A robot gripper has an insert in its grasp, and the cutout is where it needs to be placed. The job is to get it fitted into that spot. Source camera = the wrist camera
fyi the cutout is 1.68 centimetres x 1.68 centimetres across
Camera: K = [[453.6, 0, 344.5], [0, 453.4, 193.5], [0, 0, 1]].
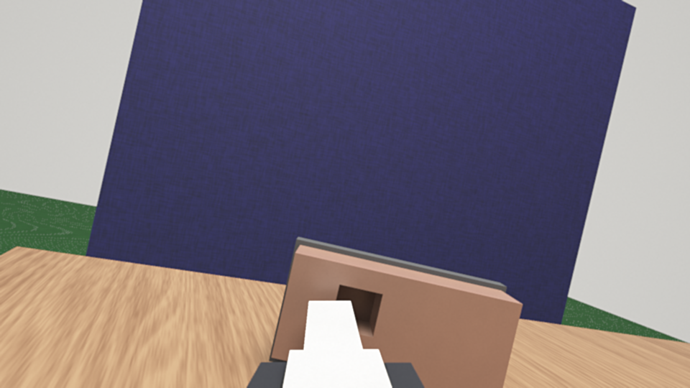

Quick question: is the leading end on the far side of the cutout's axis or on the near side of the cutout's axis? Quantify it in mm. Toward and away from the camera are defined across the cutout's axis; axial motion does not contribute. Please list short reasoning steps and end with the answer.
Leading end at [329, 321], cutout at [356, 310]
Gap along the axis ≈ 9.2 mm
Pushed straight in, it lands at [330, 314]
Its miss has a component of 2.2 px to the far side
Scale that way ≈ 2.64 px/mm
Offset = 2.2 / 2.64 = 0.8 mm
=> Far side, 0.8 mm
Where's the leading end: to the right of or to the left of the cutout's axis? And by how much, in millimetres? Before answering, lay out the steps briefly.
Leading end at [329, 321], cutout at [356, 310]
Gap along the axis ≈ 9.2 mm
Pushed straight in, it lands at [330, 314]
Its miss has a component of 26.3 px left
Scale that way ≈ 2.66 px/mm
Offset = 26.3 / 2.66 = 9.9 mm
=> Left, 9.9 mm
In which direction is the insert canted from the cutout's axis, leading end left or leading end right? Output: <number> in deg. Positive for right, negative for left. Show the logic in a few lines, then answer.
Leading end at [329, 321]
30 mm back along its center line: [331, 352]
If it were straight, that would be at [327, 352]
The difference has a component of 3.7 px right
At about 3.45 px/mm, that's 3.7 / 3.45 = 1.1 mm
Its back end leans asin(1.1 / 30) = 2° that way, so its leading end points left
=> -2
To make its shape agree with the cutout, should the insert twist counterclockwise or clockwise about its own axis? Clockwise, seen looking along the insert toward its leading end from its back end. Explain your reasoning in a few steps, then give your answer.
Across its leading end, its midline runs from [308, 321] to [350, 321]
Matched to the cutout, that would run from [309, 317] to [349, 325]
So it's rolled about 12° counterclockwise
=> Clockwise
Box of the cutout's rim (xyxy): [329, 284, 382, 337]
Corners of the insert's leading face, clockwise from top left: [309, 301], [350, 301], [350, 342], [308, 342]
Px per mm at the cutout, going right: 2.7
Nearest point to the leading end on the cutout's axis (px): [357, 318]
